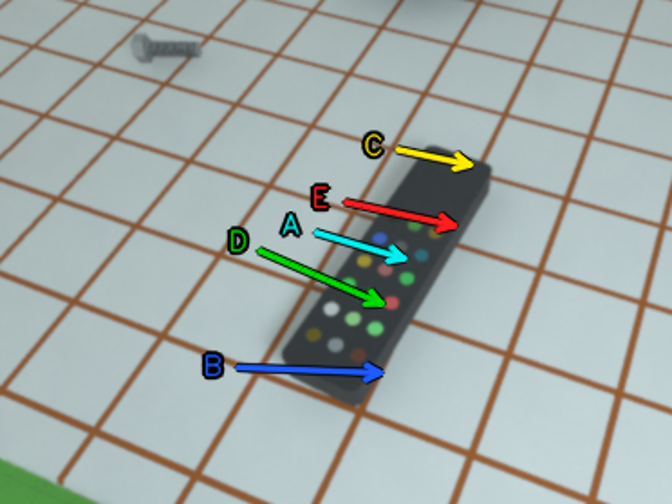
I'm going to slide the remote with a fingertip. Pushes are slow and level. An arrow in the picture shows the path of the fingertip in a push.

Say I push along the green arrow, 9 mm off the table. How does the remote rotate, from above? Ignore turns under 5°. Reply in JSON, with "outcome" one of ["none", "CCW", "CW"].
{"outcome": "CCW"}
